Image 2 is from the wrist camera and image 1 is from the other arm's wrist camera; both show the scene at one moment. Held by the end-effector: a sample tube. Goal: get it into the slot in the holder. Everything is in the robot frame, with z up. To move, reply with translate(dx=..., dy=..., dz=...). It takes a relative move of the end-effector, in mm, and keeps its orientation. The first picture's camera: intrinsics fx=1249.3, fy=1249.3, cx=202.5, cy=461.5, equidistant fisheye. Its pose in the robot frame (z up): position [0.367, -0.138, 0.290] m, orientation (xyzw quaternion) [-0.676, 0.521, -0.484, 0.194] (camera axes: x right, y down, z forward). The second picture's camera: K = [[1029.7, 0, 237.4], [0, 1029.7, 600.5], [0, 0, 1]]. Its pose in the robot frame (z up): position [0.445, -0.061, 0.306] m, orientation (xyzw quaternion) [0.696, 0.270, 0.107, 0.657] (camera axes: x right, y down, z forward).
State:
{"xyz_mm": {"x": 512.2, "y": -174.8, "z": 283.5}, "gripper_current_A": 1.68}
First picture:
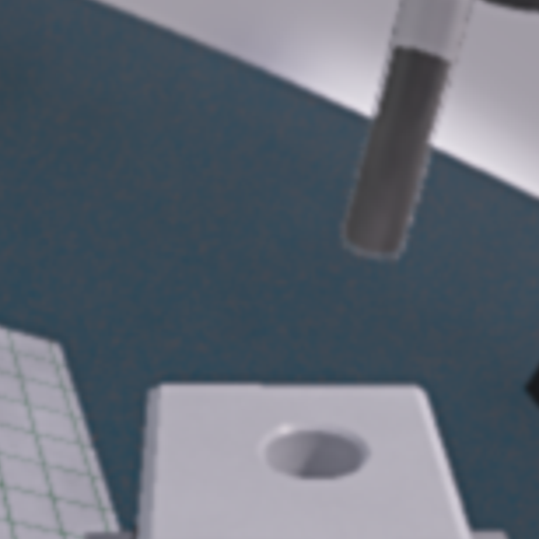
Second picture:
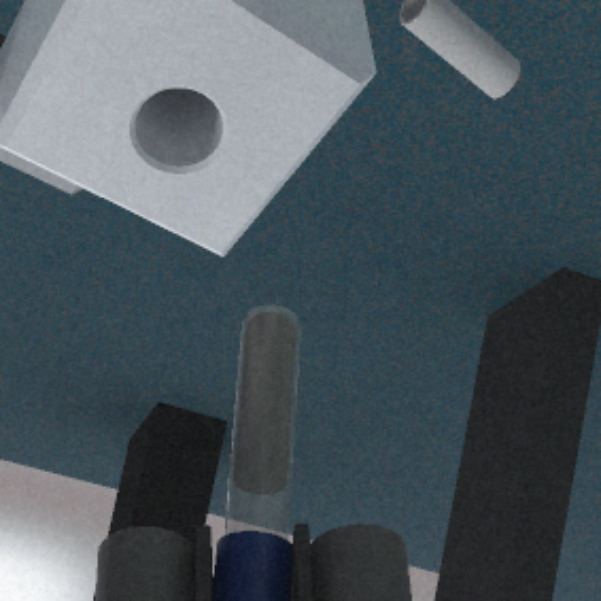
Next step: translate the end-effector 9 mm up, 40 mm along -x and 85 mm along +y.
translate(dx=-40.0, dy=85.0, dz=9.0)

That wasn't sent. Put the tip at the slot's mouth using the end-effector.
translate(dx=-19.6, dy=-0.9, dz=-19.7)

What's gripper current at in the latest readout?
1.68 A
